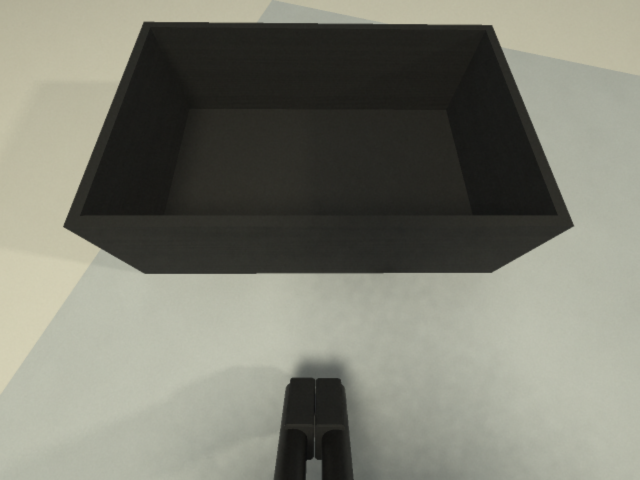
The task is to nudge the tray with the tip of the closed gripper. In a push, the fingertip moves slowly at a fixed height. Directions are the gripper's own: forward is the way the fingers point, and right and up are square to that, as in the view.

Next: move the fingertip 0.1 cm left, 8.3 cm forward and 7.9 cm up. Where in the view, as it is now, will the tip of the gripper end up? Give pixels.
(318, 153)

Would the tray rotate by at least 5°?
No

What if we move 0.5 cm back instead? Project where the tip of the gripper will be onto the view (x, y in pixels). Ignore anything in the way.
(315, 404)

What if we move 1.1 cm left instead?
(285, 393)
